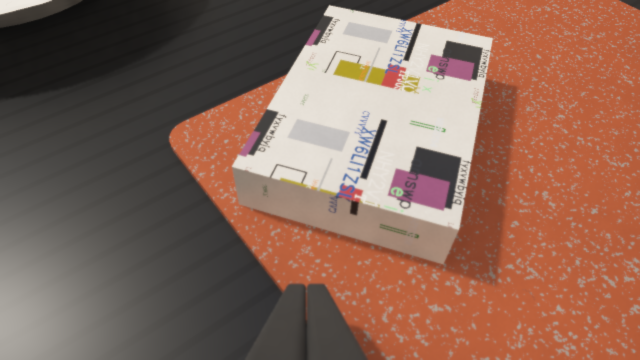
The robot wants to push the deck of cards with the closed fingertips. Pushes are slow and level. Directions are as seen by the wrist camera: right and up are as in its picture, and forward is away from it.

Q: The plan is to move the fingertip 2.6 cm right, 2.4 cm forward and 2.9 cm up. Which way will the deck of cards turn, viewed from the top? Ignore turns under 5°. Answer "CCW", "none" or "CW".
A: CCW

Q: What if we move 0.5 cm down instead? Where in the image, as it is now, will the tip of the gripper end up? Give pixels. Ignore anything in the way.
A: (306, 322)
